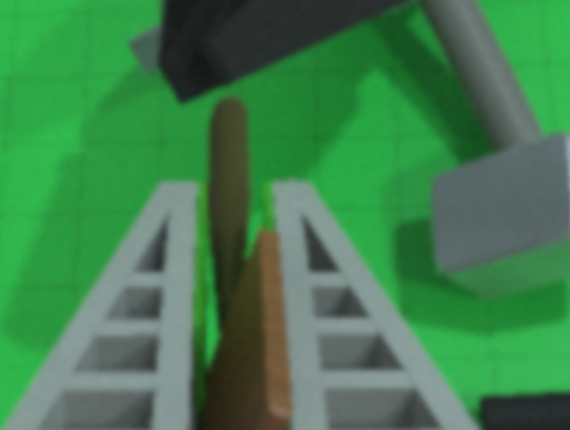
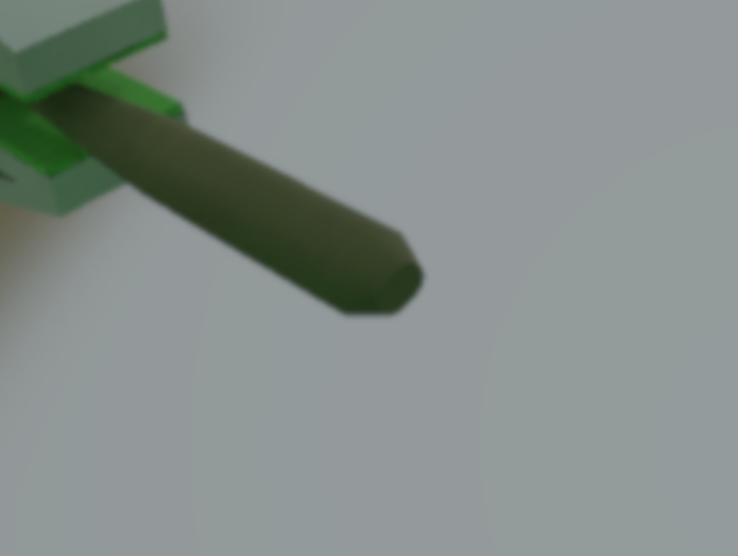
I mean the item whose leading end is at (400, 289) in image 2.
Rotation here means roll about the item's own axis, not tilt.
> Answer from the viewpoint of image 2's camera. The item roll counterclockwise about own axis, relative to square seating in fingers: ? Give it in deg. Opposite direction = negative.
18
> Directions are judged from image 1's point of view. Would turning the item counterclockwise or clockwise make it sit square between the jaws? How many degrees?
Counterclockwise, 18°
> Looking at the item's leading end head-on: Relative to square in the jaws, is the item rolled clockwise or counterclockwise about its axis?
Counterclockwise
